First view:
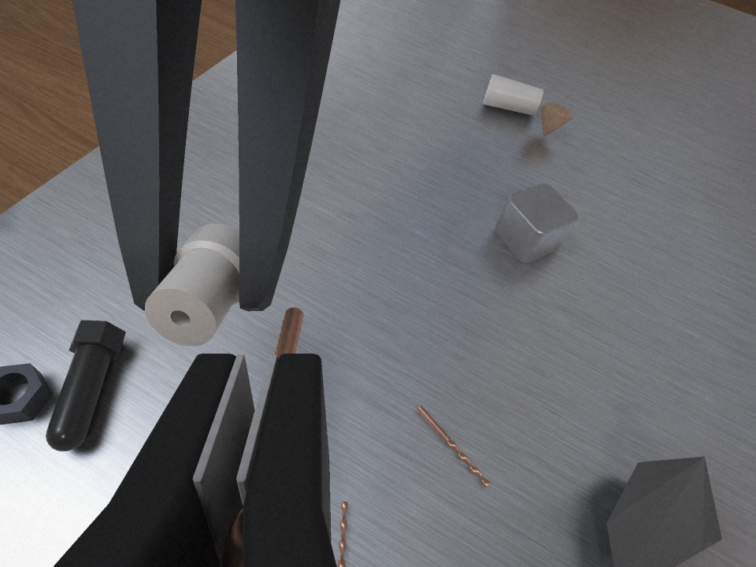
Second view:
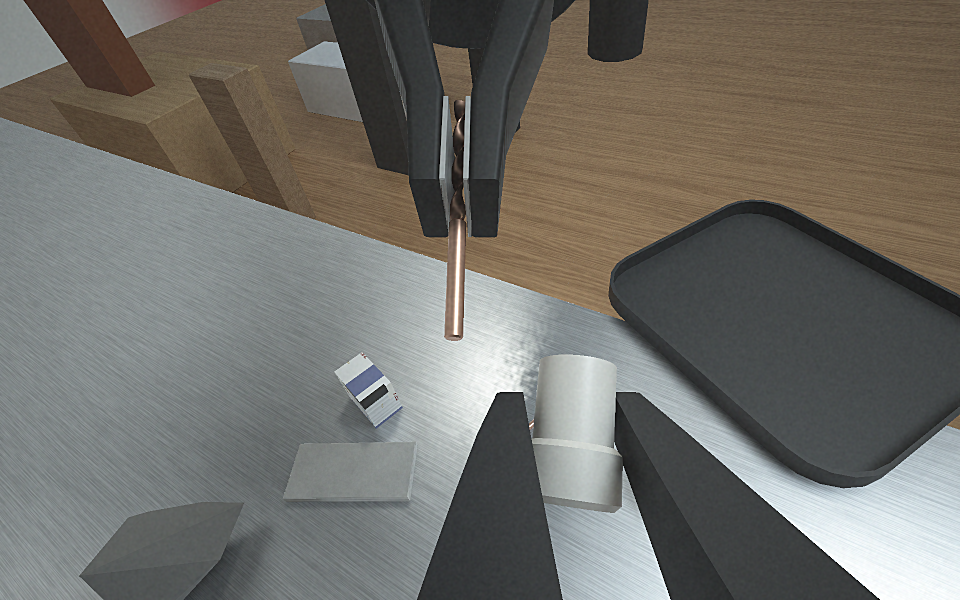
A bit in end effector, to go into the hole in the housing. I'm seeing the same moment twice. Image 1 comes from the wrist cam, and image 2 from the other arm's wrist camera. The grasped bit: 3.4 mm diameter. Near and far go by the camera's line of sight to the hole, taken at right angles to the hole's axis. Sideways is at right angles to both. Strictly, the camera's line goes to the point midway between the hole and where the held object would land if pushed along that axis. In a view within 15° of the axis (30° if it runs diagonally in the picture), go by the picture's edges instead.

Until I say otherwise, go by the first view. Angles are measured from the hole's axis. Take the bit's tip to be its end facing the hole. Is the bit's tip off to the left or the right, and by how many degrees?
The left, 5°

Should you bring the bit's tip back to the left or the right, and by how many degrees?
The right, 5°

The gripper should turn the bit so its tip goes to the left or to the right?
So the tip goes to the right.

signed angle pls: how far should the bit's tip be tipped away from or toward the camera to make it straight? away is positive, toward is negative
-5°

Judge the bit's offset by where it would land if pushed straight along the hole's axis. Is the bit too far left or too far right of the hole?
right

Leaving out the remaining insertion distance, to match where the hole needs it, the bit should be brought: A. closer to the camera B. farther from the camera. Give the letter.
B

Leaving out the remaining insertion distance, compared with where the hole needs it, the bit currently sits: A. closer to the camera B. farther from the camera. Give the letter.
A
